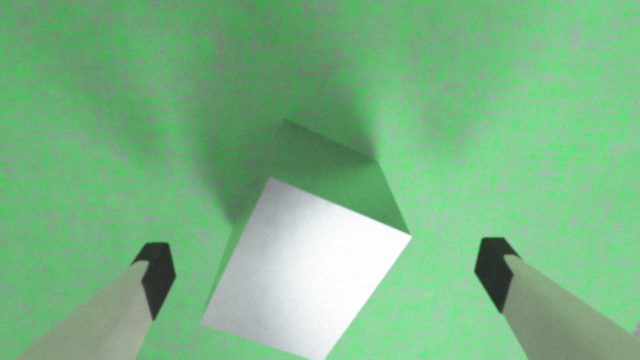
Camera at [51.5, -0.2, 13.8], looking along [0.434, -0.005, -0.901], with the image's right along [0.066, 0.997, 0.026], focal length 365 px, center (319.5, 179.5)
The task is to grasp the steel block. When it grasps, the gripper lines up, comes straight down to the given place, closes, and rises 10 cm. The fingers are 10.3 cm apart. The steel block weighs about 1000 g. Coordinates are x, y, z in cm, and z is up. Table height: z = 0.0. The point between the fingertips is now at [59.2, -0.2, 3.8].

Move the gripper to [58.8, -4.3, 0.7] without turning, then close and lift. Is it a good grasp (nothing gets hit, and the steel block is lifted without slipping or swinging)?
No.
